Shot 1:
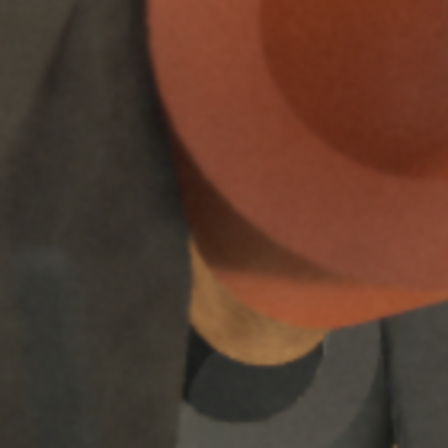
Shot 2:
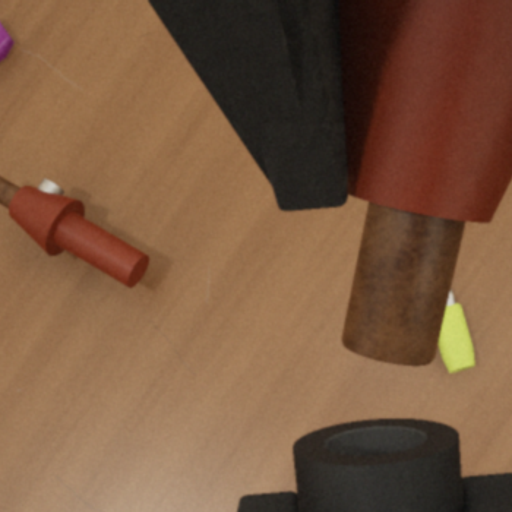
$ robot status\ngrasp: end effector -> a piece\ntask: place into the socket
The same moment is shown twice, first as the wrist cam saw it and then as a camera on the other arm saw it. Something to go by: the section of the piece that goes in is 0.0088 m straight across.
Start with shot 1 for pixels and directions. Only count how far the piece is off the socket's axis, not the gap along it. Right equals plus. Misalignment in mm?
1.7 mm
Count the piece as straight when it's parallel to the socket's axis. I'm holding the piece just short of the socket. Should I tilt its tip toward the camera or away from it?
Toward the camera.
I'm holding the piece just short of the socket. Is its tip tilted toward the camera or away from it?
Away from the camera.
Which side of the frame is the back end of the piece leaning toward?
Right
